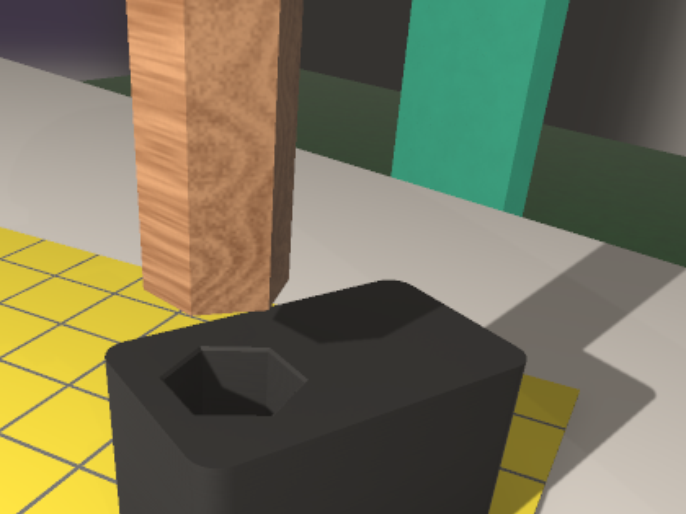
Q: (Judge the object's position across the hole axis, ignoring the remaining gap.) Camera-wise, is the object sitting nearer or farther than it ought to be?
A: farther

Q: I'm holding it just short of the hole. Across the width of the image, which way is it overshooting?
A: To the left.

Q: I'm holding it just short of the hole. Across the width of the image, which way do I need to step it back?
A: To the right.

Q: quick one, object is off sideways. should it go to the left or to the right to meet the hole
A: to the right

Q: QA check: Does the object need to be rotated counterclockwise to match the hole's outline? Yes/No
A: No

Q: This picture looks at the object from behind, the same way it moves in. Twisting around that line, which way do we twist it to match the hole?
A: Clockwise.

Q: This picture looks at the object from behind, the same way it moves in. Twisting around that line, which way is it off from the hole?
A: Counterclockwise.
